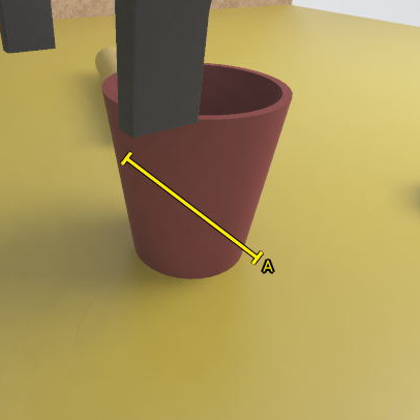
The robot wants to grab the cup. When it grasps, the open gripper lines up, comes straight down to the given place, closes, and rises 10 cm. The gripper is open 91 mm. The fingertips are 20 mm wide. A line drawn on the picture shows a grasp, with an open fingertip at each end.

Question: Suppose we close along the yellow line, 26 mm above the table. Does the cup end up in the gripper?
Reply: Yes.
